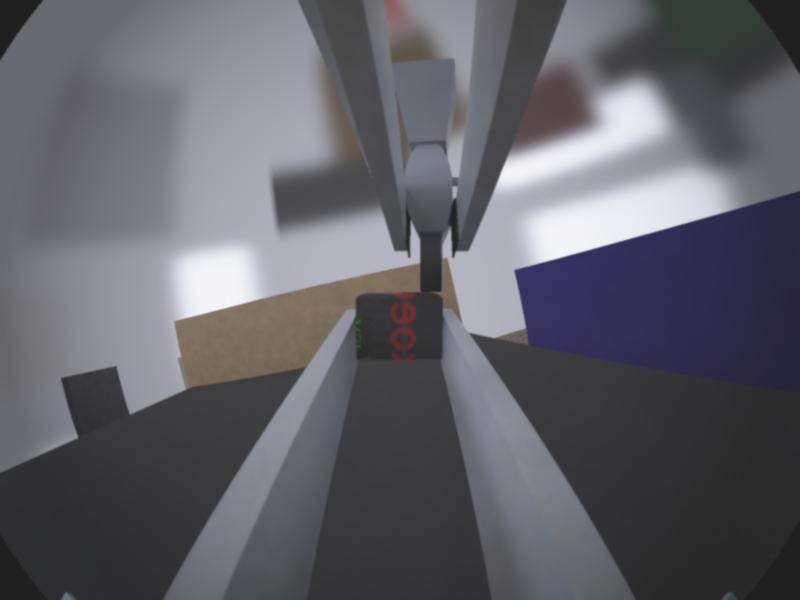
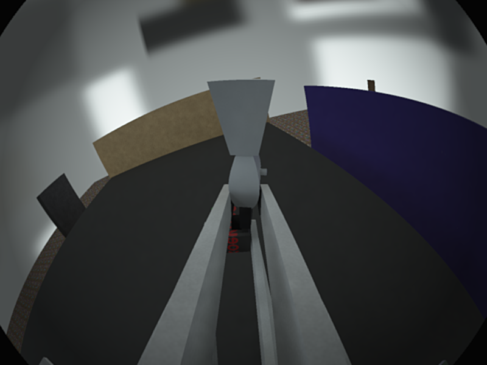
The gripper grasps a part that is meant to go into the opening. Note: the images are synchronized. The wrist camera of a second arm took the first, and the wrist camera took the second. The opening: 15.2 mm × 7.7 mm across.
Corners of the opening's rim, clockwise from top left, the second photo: [230, 215], [241, 214], [242, 229], [231, 230]
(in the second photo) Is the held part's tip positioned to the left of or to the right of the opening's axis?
Right
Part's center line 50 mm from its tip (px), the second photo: [245, 158]
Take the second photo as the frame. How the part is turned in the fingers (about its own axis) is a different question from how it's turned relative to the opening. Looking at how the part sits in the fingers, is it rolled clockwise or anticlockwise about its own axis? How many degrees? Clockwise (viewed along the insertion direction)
Clockwise, 6 deg
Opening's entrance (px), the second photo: [236, 222]
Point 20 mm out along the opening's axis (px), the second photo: [235, 201]
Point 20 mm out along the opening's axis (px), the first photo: [412, 239]
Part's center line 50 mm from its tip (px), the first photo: [429, 164]
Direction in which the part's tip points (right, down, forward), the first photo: [0.01, 1.00, 0.04]
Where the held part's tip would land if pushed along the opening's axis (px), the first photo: [432, 292]
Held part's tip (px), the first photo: [432, 291]
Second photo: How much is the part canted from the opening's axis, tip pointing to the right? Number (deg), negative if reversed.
0
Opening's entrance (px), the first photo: [412, 293]
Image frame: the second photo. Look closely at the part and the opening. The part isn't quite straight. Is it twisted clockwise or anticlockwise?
clockwise
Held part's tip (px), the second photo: [246, 221]
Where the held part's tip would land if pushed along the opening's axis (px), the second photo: [246, 221]
